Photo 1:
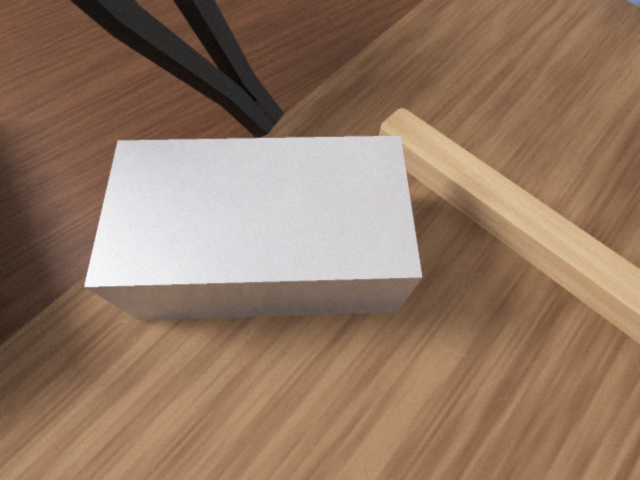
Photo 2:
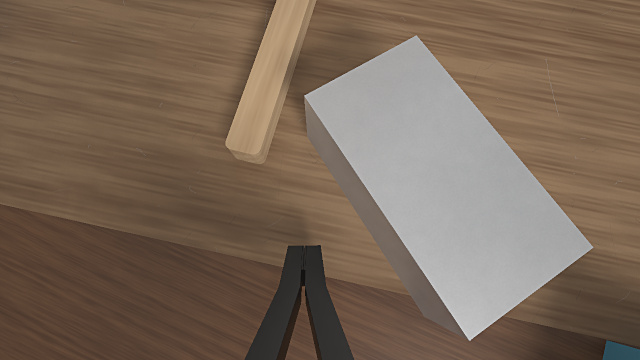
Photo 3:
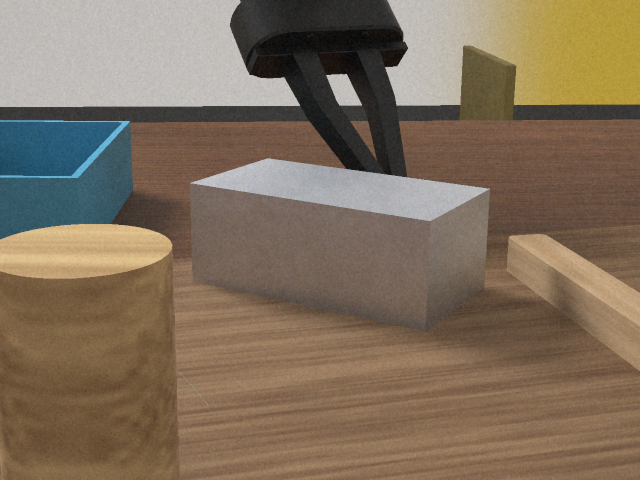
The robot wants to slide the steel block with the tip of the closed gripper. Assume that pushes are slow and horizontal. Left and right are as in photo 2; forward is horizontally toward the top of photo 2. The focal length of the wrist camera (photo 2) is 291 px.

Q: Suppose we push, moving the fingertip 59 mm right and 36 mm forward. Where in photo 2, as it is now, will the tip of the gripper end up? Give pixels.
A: [413, 186]

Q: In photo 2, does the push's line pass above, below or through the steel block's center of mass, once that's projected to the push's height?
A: Through it

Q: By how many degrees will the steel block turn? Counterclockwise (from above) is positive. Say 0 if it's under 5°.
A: 0
